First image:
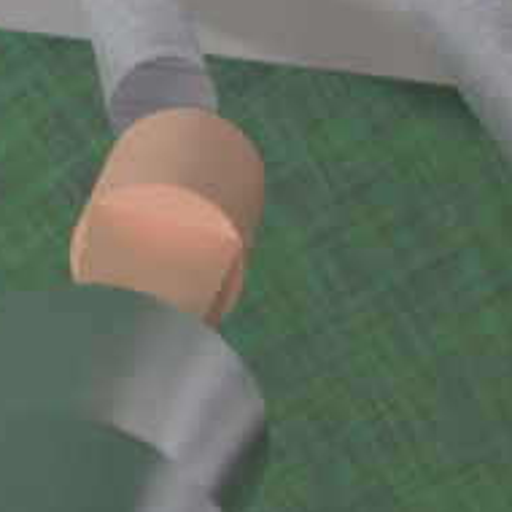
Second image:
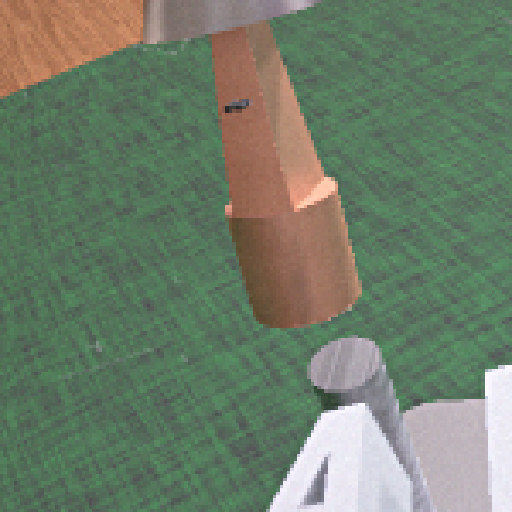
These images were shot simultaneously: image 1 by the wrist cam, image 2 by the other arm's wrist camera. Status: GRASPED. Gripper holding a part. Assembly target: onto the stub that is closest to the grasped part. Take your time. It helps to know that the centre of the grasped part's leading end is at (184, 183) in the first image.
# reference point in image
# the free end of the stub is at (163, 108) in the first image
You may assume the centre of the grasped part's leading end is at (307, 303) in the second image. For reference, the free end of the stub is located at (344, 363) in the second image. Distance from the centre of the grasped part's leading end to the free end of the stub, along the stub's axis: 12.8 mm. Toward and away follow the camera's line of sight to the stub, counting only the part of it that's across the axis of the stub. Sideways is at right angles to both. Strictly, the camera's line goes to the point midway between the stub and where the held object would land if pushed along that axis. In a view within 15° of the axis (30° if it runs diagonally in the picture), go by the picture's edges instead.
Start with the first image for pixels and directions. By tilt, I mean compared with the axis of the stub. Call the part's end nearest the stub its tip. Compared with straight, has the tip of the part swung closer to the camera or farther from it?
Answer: farther

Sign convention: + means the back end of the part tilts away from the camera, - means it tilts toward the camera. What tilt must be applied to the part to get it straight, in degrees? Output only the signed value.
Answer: +6

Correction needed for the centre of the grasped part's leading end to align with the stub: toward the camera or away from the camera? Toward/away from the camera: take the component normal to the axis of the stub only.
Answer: Toward

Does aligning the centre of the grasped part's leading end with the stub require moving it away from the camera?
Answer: No

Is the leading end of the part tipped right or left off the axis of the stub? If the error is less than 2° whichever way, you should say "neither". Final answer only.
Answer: Right

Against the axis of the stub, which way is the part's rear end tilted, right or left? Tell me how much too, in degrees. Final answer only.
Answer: Left, 16°
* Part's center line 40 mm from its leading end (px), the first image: (100, 425)
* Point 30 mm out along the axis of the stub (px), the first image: (208, 259)
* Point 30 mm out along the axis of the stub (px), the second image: (283, 200)
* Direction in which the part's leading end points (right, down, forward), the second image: [0.18, 0.90, 0.40]
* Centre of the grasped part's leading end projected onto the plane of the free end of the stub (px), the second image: (332, 367)
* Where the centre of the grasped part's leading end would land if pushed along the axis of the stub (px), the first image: (167, 124)

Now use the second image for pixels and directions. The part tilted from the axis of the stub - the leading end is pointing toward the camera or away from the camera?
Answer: Toward

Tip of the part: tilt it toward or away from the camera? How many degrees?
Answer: Away, 16°
